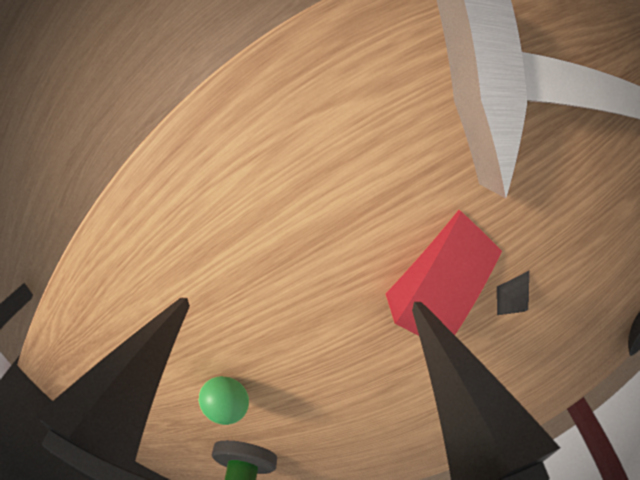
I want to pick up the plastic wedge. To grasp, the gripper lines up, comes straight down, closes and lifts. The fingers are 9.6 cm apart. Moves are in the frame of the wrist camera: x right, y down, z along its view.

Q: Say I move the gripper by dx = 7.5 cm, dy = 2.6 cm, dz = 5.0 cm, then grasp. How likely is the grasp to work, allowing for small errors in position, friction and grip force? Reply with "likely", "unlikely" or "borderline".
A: unlikely
